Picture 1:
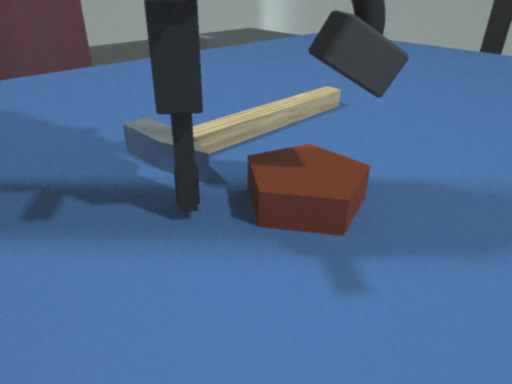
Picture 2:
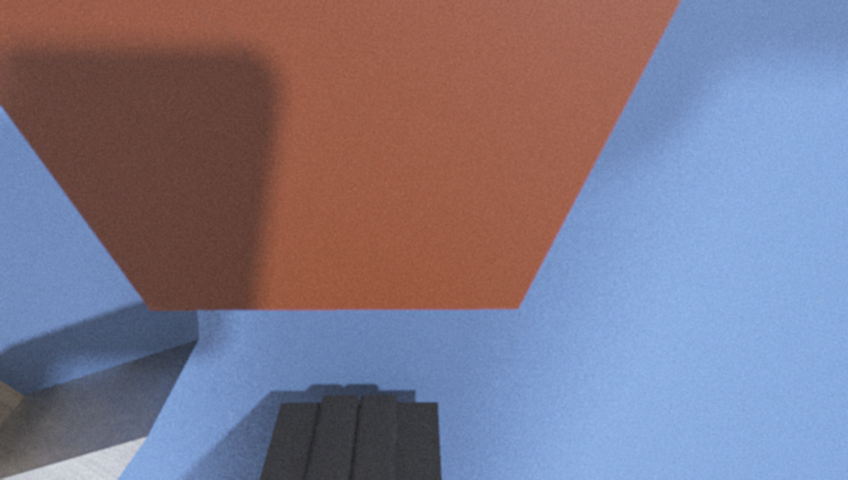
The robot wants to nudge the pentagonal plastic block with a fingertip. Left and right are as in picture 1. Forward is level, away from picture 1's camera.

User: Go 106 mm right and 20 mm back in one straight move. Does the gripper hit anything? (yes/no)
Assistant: yes
